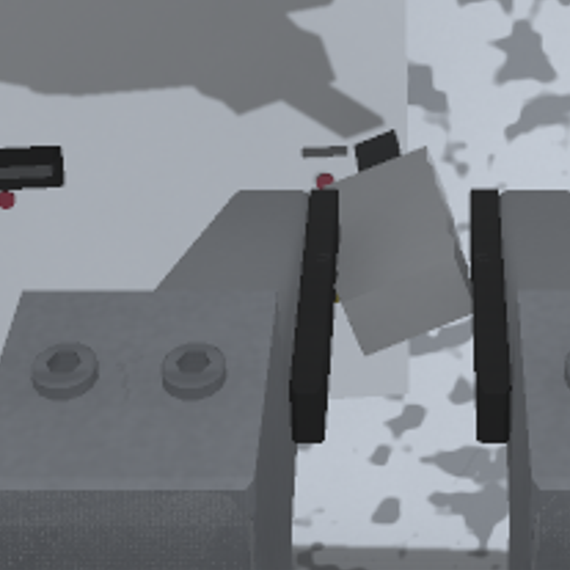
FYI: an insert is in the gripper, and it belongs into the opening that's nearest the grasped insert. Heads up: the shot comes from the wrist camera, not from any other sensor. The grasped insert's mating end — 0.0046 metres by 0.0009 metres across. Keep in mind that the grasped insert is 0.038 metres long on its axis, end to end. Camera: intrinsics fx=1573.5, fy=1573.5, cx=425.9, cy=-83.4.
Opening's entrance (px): x=324, y=152
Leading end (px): x=375, y=140
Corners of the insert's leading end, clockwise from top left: x=353, y=144, x=394, y=128, x=397, y=136, x=356, y=152
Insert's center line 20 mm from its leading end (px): x=391, y=216
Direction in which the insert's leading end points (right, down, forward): [-0.10, -0.22, 0.97]
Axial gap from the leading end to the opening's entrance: 2 mm
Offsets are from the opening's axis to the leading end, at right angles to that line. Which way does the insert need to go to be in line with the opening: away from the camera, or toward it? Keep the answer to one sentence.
It needs to go away from the camera.
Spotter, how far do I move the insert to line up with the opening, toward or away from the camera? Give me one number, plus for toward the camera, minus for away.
-1 mm
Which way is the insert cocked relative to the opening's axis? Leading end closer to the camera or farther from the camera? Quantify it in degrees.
6° farther
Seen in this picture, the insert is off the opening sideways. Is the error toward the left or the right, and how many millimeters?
Toward the right, 5 mm
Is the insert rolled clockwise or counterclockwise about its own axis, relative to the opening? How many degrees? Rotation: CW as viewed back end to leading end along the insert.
20° counterclockwise
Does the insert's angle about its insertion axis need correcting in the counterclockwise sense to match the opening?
No.
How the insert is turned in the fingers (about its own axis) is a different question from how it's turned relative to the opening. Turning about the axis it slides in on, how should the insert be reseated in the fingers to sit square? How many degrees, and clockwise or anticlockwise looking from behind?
21 degrees clockwise
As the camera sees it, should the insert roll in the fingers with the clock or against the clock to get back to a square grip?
with the clock
